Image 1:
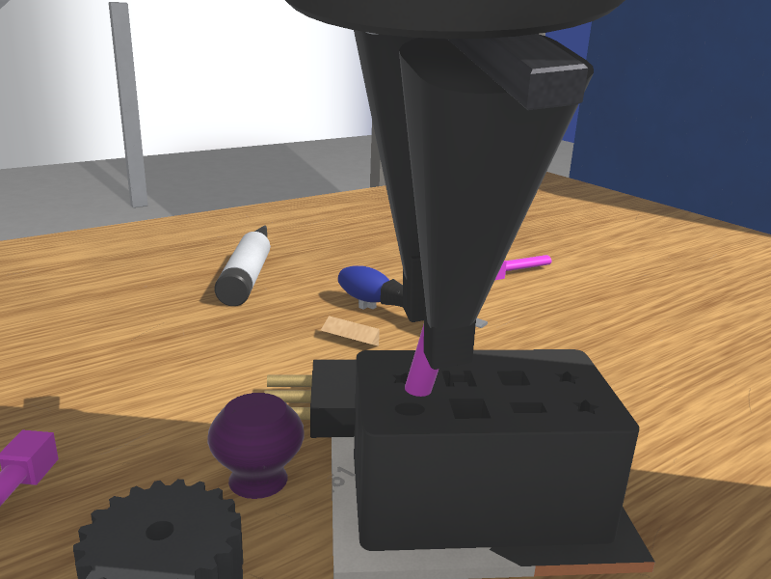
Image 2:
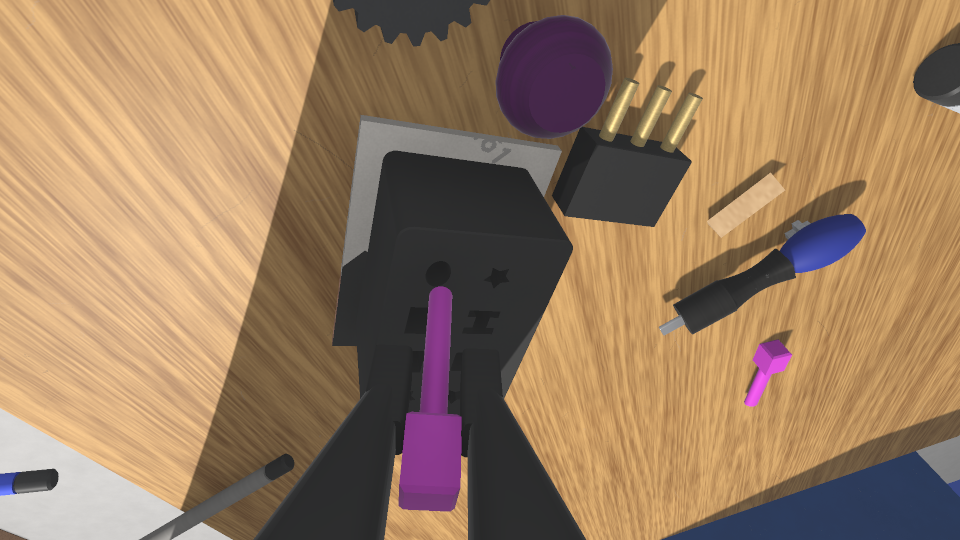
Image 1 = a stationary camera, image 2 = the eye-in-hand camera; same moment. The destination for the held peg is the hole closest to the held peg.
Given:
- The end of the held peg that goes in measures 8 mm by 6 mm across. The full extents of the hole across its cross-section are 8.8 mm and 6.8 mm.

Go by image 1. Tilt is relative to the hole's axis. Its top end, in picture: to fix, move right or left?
left

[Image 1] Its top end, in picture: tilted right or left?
right

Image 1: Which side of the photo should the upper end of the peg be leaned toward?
The left.

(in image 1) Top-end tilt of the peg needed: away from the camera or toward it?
The top end needs tilting 9° away from the camera.

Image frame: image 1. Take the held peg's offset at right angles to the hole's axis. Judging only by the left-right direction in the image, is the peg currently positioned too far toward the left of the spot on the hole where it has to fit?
No

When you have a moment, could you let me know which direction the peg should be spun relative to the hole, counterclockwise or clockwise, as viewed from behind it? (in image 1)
Clockwise

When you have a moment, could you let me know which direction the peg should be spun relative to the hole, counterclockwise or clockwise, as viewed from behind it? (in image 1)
Clockwise

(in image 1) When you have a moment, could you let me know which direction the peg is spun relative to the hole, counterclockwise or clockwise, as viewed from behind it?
Counterclockwise
